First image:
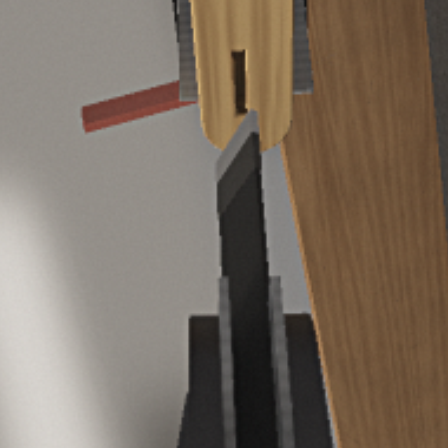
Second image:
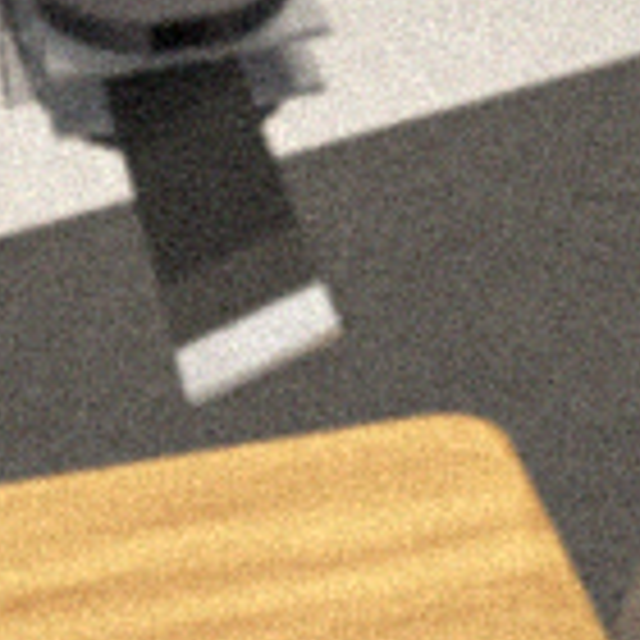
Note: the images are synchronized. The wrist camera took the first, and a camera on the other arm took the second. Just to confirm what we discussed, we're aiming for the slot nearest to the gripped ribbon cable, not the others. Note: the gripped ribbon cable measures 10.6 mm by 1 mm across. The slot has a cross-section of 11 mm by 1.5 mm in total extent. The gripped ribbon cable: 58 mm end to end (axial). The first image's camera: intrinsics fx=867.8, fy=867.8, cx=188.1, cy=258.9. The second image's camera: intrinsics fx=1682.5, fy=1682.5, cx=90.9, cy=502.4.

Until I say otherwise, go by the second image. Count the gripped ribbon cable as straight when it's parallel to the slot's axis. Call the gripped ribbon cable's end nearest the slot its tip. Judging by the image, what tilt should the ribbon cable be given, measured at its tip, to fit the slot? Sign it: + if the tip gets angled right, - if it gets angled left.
2°
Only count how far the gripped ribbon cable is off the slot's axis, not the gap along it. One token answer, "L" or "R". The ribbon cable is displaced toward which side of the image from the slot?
R
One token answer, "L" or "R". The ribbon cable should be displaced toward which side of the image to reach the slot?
L
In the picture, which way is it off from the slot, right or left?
right
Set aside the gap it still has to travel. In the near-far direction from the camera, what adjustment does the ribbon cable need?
Move it farther from the camera.
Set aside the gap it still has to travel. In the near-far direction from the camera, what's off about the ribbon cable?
It's too near the camera.
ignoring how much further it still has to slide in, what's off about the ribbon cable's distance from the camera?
it's too close
